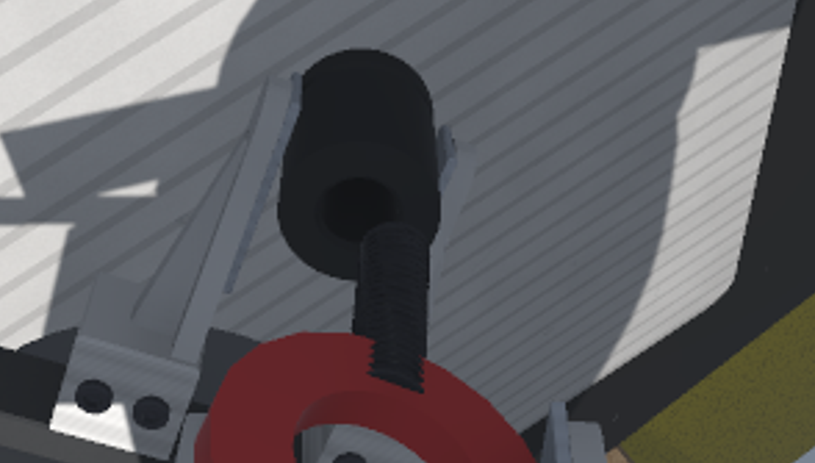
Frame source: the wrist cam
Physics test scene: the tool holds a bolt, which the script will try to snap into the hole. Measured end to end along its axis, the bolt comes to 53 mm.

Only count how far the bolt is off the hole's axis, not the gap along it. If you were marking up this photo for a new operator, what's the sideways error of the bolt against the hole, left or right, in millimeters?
Right, 4.1 mm
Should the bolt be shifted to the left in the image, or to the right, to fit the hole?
It should be shifted to the left.
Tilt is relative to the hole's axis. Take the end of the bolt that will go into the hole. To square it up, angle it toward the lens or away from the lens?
Away from the lens
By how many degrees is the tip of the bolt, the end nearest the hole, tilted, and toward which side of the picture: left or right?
3° to the right
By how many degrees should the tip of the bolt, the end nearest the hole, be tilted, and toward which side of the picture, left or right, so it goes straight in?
3° to the left
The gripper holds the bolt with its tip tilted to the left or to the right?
The tip is tilted to the right.
